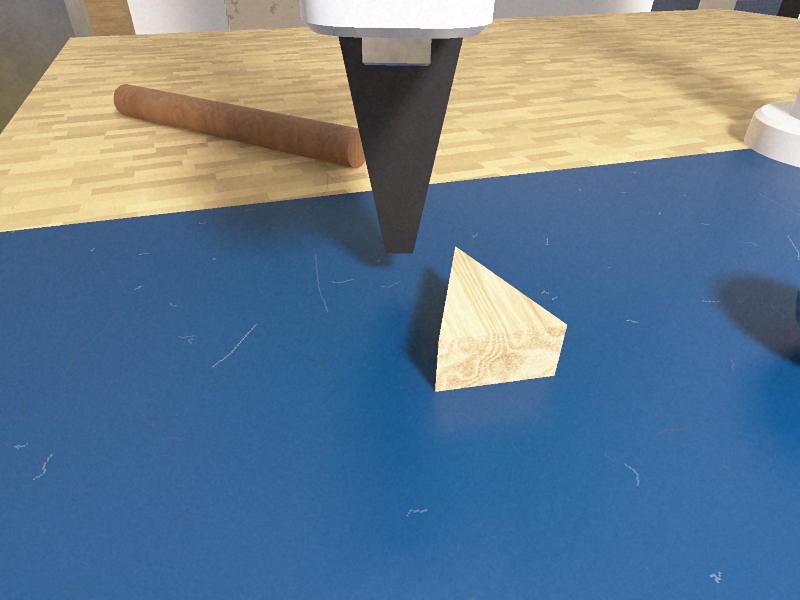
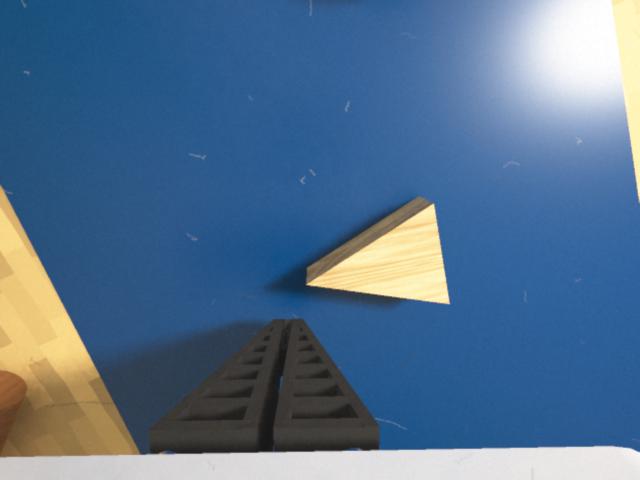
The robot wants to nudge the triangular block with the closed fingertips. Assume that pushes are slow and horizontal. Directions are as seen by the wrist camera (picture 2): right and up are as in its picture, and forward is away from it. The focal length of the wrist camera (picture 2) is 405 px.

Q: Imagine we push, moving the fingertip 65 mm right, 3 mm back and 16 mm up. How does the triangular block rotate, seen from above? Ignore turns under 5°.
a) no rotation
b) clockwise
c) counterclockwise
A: c

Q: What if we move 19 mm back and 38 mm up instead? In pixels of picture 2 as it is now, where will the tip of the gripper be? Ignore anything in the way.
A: (284, 229)

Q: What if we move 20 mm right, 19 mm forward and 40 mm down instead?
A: (339, 415)

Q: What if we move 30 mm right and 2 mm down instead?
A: (366, 336)

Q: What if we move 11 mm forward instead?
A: (290, 325)
